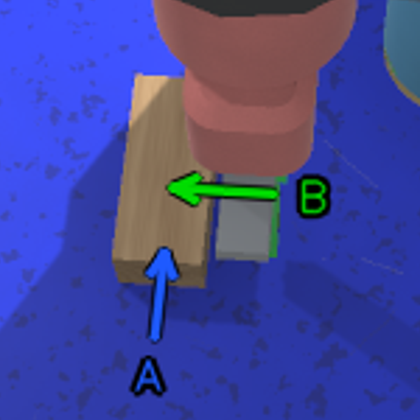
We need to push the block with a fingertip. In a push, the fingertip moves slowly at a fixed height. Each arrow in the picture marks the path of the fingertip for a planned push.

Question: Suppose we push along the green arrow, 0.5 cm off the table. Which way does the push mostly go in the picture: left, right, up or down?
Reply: left

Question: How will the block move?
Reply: It slides along with almost no turn.
